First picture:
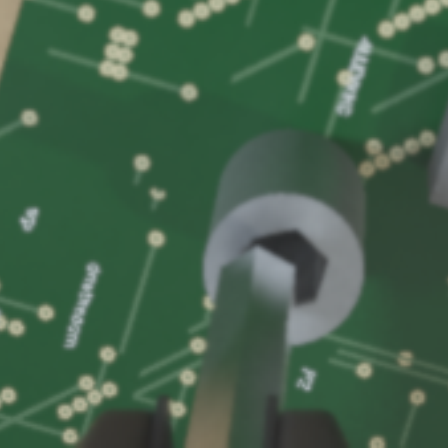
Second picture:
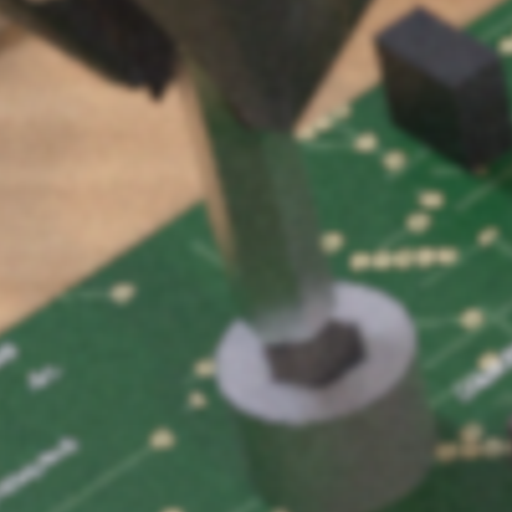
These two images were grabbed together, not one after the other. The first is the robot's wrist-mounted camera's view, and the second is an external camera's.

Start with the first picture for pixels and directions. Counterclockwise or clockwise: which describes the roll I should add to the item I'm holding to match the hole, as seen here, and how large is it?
Clockwise, 17°.

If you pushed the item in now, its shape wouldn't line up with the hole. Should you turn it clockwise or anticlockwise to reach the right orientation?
Turn it clockwise.

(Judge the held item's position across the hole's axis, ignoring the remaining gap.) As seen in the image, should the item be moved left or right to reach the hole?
Right

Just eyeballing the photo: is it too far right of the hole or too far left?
It's too far left.

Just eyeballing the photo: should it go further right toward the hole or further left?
It should go further right.
